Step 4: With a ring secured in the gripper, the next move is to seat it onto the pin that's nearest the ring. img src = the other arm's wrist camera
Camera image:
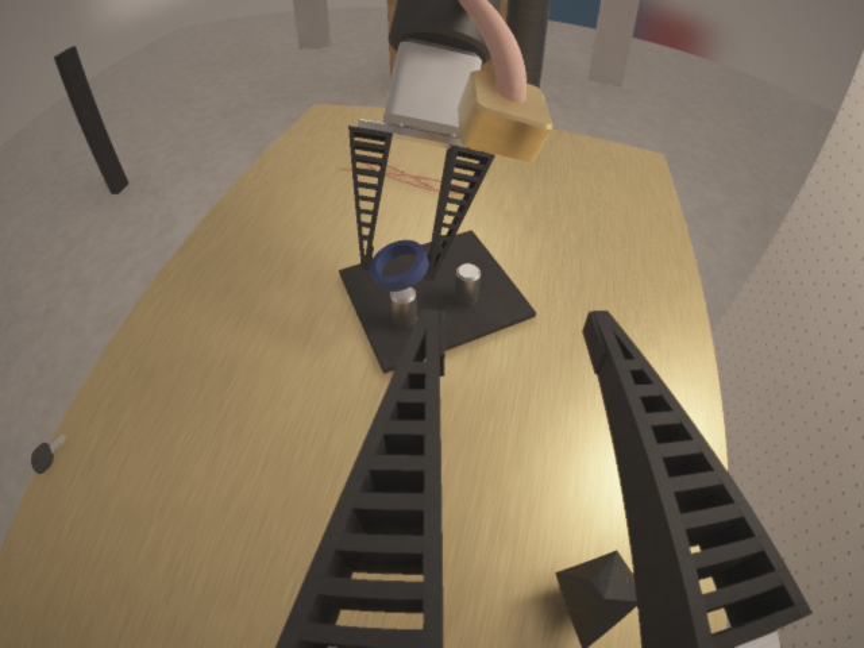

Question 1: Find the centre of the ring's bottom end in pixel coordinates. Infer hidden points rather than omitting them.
(401, 269)

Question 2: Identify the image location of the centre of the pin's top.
(402, 292)

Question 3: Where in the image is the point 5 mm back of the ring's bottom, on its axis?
(398, 264)

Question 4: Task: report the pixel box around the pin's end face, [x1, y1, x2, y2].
[392, 284, 413, 299]

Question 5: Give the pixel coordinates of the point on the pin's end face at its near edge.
(403, 299)

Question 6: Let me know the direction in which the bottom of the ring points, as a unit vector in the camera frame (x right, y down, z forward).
[0.30, 0.58, 0.76]

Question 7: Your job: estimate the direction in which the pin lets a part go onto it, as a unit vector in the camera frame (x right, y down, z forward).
[0.00, 0.62, 0.79]

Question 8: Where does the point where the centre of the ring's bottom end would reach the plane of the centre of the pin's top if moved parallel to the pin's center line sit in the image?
(402, 290)

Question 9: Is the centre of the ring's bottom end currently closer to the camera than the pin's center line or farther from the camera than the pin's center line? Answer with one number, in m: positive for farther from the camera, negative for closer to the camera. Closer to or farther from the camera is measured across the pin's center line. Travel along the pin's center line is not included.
+0.001

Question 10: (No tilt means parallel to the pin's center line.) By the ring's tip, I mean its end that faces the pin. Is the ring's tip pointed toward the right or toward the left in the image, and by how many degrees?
Toward the right, 17°
